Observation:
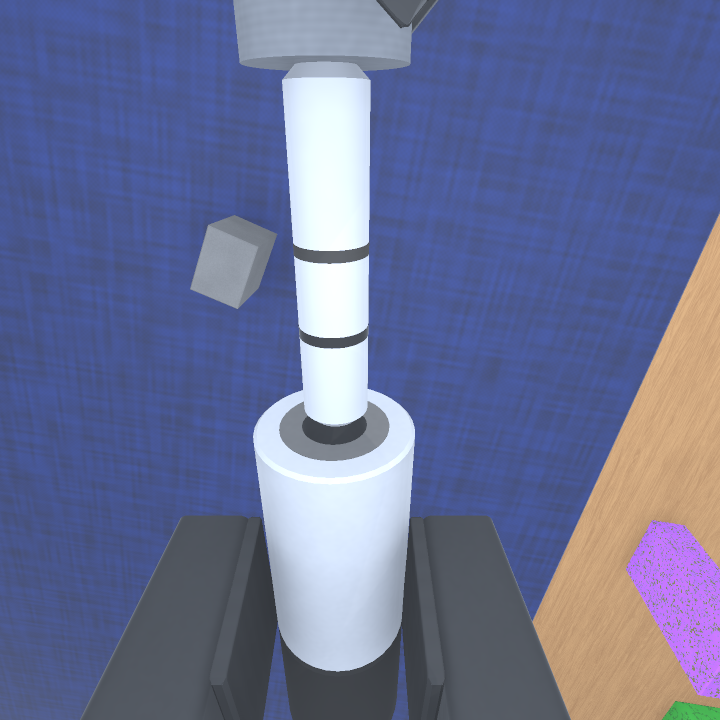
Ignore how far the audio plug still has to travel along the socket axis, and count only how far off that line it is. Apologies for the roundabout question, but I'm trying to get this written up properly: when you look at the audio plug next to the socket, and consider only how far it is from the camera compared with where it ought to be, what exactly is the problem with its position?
It's too close to the camera
